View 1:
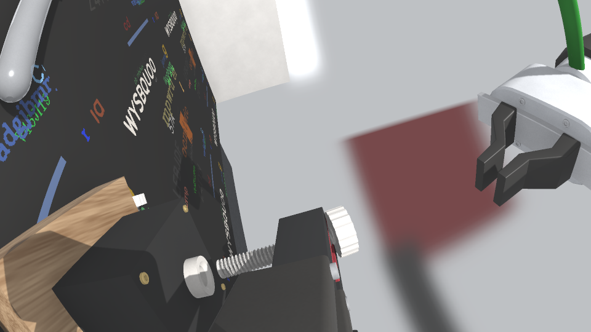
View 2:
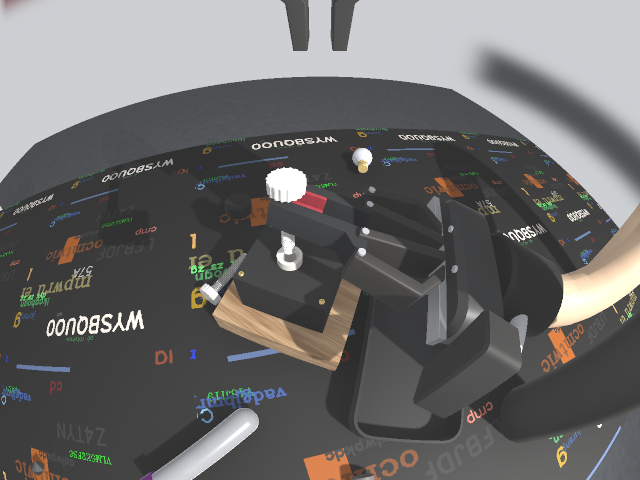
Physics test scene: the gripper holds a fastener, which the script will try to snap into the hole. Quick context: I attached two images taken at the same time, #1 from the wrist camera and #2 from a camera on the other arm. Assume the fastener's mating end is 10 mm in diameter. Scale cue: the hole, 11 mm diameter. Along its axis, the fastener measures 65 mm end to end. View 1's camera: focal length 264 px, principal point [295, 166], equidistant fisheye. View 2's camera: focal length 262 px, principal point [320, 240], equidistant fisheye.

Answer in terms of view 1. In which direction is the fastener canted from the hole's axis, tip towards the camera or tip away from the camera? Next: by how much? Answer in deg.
0 deg
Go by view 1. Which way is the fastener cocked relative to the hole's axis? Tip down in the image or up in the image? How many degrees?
0 deg
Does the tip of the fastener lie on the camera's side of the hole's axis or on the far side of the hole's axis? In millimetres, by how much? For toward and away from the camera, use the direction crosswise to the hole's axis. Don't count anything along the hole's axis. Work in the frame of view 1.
0.8 mm to the camera's side
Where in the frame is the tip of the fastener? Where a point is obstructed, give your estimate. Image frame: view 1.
[219, 269]
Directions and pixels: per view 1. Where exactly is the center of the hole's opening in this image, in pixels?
[206, 275]
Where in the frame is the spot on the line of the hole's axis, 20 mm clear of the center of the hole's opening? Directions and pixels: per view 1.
[243, 265]
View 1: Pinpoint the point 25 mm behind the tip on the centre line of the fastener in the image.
[268, 255]
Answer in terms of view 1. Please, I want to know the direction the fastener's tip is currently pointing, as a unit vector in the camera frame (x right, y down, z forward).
[-0.95, 0.30, -0.08]
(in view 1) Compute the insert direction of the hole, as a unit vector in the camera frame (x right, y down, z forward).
[-0.95, 0.30, -0.08]
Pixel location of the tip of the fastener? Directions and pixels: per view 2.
[288, 249]
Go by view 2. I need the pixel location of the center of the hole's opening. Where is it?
[289, 255]
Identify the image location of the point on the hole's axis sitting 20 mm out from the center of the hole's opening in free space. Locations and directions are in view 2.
[288, 238]
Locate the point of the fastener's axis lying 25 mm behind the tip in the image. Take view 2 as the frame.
[287, 226]
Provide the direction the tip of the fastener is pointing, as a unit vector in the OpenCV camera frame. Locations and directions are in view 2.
[-0.06, 0.66, 0.74]
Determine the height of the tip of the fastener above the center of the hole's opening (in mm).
8.2
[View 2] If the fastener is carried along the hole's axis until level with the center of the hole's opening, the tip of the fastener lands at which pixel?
[288, 256]
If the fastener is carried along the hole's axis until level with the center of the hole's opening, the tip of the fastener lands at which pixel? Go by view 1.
[204, 273]
